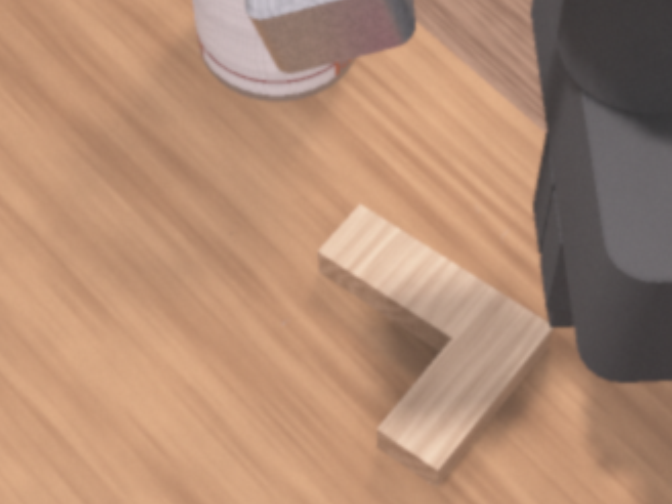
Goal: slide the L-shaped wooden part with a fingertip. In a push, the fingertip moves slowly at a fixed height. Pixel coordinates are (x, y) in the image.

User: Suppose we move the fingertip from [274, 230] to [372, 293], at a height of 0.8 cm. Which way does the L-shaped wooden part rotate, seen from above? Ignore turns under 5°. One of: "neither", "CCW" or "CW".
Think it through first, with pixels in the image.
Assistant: In the image, it goes mostly right.
The center of mass is at [436, 336].
The push's line passes through the center of mass.
Pushing right, through the center of mass, slides it with almost no turn.
Answer: neither
